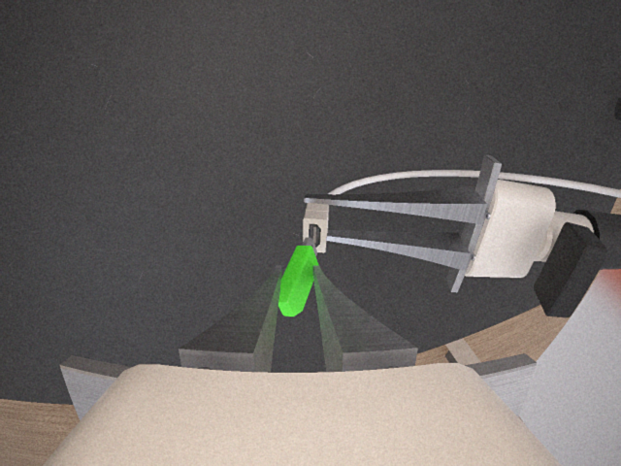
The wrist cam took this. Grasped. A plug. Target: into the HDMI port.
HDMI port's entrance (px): [314, 236]
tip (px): [312, 246]
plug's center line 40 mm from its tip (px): [291, 297]
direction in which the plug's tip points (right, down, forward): [0.27, -0.62, 0.74]
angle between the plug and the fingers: 36.5°
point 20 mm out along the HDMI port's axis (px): [311, 255]
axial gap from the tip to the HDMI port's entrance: 3.1 mm
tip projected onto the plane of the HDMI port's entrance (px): [312, 243]
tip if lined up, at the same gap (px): [314, 238]

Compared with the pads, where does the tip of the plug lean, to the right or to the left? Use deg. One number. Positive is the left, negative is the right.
-17.5

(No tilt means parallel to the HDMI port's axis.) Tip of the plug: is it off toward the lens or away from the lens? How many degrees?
Toward the lens, 8.8°

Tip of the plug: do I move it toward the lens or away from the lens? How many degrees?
Away from the lens, 8.8°

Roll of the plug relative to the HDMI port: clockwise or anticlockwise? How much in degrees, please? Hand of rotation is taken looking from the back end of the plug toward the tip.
anticlockwise, 15.8°

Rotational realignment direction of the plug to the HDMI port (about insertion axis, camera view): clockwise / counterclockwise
clockwise

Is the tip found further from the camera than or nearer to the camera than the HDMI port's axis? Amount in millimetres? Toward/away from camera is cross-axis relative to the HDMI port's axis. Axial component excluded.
further, 5.4 mm
